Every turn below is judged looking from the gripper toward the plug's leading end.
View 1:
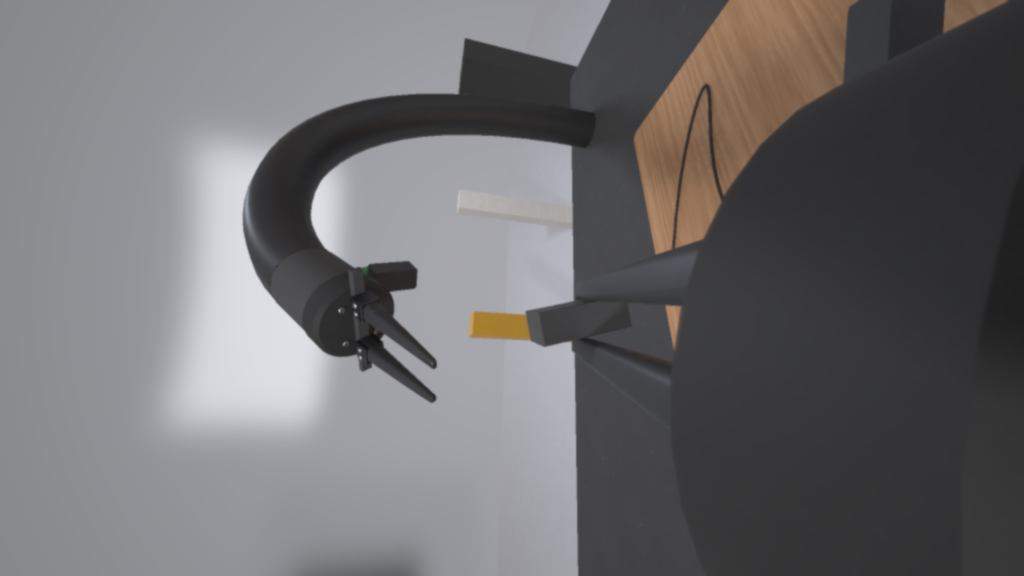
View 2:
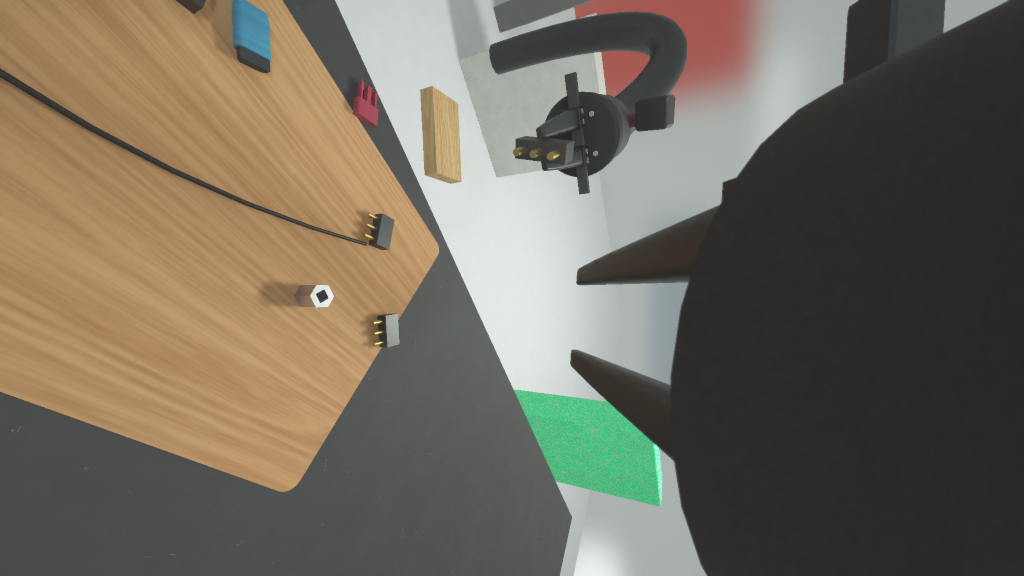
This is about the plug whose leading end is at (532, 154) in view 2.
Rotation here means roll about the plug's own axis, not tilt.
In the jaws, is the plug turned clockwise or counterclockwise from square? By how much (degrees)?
Counterclockwise, 15 deg
